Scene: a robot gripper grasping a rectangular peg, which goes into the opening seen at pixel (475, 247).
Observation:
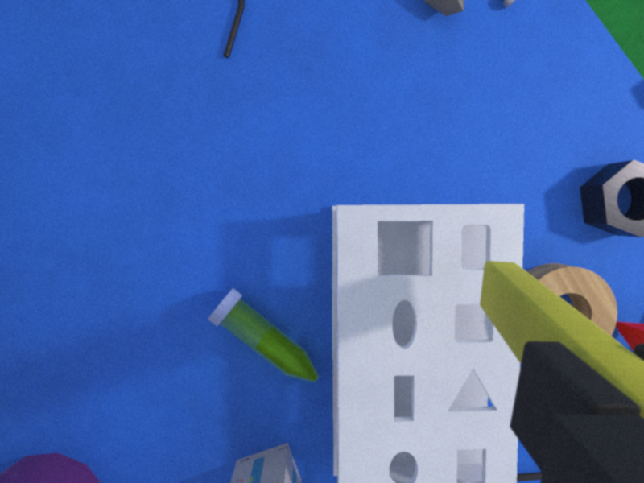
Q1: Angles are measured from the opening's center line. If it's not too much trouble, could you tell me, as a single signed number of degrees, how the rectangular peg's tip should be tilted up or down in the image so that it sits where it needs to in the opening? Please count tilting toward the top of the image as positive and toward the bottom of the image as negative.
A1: -10°
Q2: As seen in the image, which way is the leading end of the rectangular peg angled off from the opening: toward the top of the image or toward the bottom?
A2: top
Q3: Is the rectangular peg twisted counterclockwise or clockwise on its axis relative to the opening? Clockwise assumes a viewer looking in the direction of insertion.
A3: clockwise
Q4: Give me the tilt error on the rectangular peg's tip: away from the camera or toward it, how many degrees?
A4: Away from the camera, 7°
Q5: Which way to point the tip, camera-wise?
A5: Toward the camera.
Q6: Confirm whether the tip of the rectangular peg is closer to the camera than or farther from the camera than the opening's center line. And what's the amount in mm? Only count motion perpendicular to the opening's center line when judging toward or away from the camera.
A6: farther, 4.7 mm
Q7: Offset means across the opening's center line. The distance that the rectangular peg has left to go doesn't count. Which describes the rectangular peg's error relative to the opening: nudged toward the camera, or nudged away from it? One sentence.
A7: It's nudged away from the camera.
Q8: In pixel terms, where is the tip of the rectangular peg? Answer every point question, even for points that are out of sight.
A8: (497, 285)
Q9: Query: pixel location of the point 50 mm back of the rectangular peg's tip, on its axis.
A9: (539, 329)
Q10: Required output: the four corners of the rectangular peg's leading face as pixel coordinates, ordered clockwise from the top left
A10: (486, 262), (514, 264), (508, 307), (481, 305)
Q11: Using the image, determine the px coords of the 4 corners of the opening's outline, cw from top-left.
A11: (461, 225), (490, 225), (489, 270), (461, 270)
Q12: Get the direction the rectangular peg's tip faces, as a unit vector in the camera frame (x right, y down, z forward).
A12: [0.13, -0.20, 0.97]
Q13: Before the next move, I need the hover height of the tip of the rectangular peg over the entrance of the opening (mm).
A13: 24.5 mm
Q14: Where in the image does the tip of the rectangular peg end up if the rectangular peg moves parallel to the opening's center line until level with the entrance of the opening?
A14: (475, 276)
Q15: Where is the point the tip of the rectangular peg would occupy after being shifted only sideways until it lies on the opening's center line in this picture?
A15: (497, 252)
